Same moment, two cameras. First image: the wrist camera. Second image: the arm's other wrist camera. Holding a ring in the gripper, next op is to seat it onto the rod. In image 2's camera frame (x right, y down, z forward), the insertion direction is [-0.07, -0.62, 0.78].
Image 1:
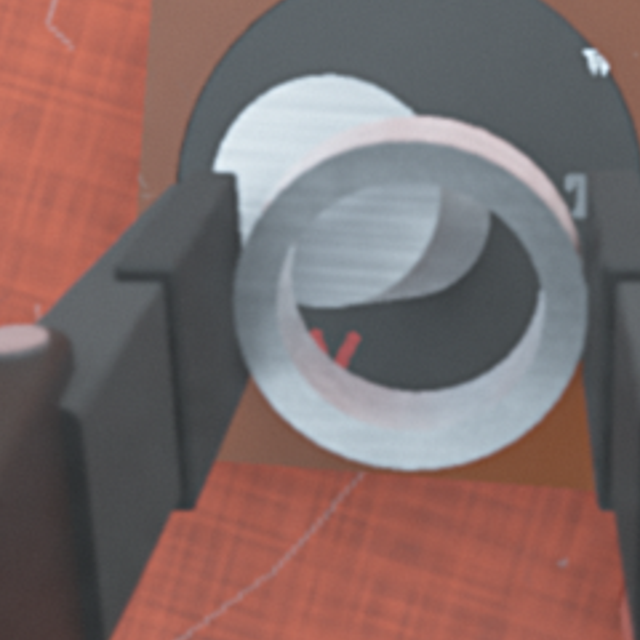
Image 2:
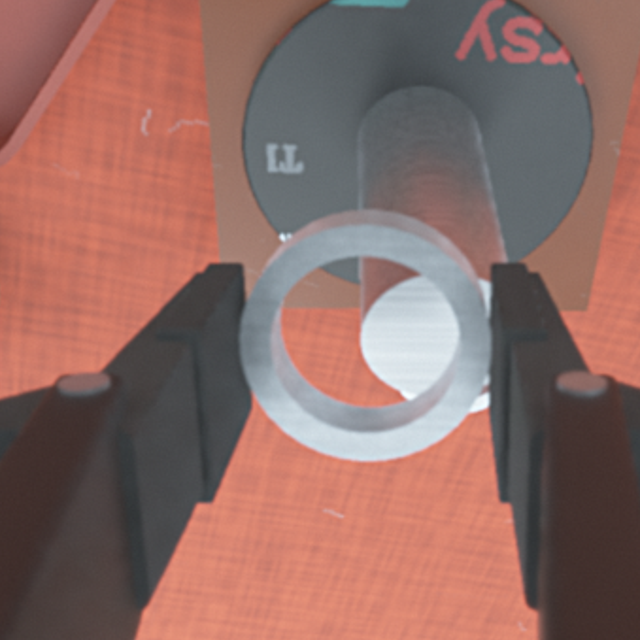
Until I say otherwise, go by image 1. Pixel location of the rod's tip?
[325, 191]
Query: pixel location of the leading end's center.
[416, 278]
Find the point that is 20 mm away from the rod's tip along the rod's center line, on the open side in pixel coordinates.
[283, 180]
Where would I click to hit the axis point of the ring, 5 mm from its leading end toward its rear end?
[413, 295]
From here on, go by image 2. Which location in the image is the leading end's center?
[369, 325]
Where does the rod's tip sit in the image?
[441, 338]
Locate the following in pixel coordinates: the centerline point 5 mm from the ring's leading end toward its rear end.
[367, 337]
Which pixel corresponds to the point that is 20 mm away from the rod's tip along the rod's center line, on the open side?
[452, 429]
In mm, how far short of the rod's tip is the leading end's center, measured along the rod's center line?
7.5 mm
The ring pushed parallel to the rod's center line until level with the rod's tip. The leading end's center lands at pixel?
[368, 293]
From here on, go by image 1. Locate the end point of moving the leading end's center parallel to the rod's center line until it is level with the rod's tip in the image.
[426, 277]
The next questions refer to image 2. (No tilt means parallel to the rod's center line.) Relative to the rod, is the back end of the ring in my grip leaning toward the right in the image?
No
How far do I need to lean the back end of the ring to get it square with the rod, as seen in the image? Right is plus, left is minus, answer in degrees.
3.0°
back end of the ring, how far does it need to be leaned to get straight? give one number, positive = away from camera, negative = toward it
+19.8°
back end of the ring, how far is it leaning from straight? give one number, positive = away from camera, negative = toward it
-19.8°
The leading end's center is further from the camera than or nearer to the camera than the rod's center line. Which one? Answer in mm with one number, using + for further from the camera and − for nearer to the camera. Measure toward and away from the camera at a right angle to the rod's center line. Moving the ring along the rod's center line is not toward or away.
-9.7
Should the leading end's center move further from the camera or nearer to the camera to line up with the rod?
further
